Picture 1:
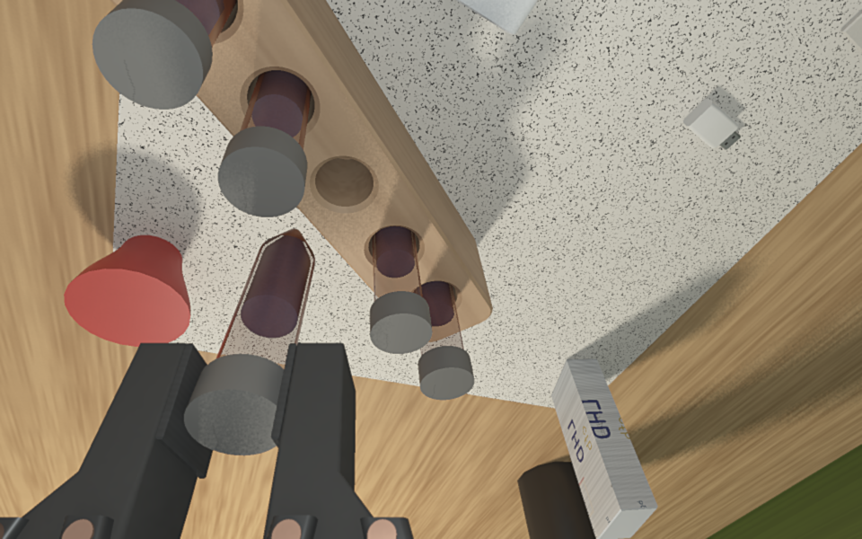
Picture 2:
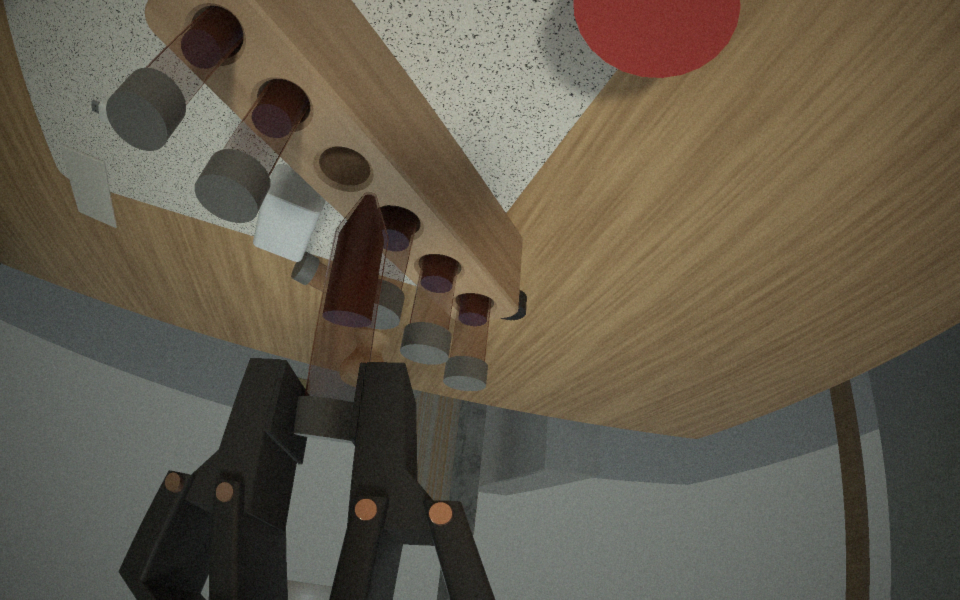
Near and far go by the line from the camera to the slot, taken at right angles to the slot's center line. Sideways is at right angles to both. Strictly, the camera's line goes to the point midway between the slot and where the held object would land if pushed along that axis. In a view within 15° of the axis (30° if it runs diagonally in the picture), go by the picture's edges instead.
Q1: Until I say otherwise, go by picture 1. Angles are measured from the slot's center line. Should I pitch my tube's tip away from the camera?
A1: No.
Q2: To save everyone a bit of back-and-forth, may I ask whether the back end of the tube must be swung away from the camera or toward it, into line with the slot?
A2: Away
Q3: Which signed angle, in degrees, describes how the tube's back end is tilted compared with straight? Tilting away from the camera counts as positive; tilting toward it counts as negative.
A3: -8°
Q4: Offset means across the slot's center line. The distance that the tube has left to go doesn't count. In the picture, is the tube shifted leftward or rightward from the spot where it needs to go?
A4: It's shifted leftward.
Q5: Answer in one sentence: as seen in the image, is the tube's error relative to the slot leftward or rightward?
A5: Its error is leftward.
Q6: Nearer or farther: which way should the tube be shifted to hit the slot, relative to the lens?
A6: Nearer
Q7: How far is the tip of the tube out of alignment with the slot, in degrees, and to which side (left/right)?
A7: 4 degrees, right
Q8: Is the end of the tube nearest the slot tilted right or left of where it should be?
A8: right
